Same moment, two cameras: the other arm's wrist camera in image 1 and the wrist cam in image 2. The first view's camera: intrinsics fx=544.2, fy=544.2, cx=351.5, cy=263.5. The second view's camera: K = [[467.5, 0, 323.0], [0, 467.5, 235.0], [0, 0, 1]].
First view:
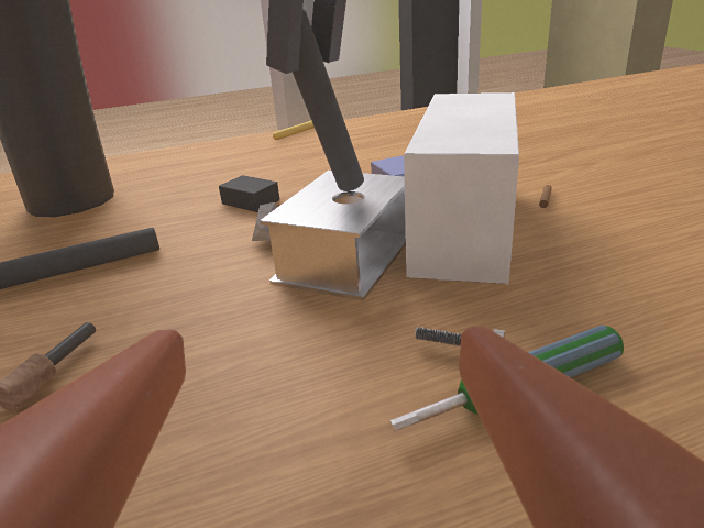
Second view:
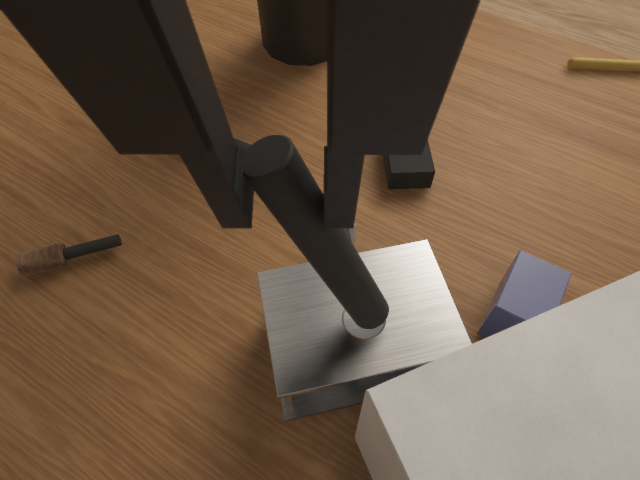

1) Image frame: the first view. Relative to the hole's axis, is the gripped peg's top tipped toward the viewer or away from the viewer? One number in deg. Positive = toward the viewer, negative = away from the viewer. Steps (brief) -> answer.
If it were straight, the gripped peg would be seen about 70° from end-on
It's seen about 55° from end-on
Its top leans 70 - 55 = 15° toward the viewer, so its tip points away from the viewer
Answer: 15
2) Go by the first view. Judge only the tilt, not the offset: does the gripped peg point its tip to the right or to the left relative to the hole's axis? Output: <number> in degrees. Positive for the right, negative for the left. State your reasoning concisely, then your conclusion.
Tip at [351, 183]
50 mm back along its center line: [322, 106]
If it were straight, that would be at [344, 92]
The difference has a component of 22.9 px to the left
At about 1.95 px/mm, that's 22.9 / 1.95 = 11.7 mm
Its top leans asin(11.7 / 50) = 14° that way, so its tip points to the right
Answer: 14
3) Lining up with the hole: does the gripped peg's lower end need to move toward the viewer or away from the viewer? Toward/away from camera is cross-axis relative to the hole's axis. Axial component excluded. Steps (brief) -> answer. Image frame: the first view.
The first view: tip at [351, 183], hole at [348, 197]
The second view: tip at [371, 312], hole at [363, 318]
Let g be the gap along the axis, d the offset away from the first view's camera, and s the offset to the right in the first view
s ≈ 2.2 mm
In the first view it looks 7.9 mm out along the axis: 0.93 g + 0.37 d = 7.9
In the second view it looks 2.5 mm across the axis (right is positive): 0.65 d + 0.76 s = 2.5
Solving: g = 8.0 mm, d = 1.3 mm
Answer: toward
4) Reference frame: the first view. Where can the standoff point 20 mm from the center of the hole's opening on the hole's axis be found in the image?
[345, 163]
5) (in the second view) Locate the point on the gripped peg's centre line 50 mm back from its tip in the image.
[328, 248]
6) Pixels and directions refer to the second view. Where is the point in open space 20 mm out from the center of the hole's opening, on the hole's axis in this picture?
[367, 296]
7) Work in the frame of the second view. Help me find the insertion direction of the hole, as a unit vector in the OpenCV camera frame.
[0.00, 0.57, 0.82]
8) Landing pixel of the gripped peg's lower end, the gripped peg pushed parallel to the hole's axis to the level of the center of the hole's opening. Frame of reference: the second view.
[369, 320]
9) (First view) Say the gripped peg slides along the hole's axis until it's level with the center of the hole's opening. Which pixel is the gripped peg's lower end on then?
[352, 196]
